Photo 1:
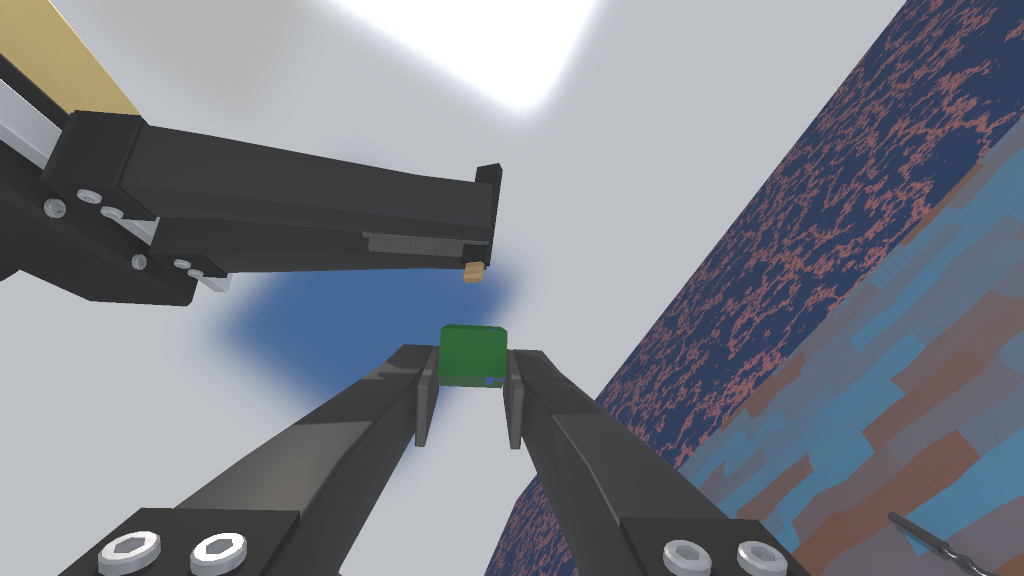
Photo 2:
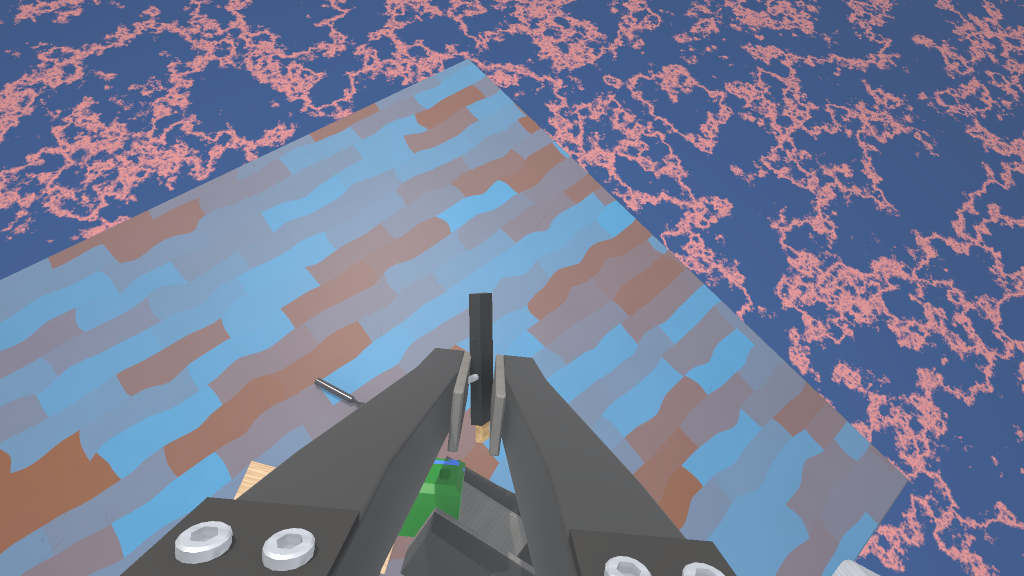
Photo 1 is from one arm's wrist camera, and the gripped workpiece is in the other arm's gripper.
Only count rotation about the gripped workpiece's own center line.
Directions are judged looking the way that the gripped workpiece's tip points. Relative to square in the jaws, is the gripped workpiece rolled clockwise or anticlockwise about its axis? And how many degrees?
26° clockwise
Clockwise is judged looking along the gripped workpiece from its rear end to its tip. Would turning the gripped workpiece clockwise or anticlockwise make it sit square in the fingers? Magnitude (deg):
26° anticlockwise
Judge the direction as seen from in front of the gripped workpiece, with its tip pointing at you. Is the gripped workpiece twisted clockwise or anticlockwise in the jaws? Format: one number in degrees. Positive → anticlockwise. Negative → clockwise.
26
